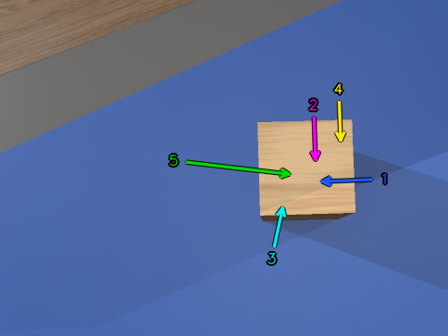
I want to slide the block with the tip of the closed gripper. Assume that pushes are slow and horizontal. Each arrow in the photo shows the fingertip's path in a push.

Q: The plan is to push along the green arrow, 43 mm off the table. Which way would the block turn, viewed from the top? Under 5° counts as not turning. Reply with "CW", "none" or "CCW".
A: none
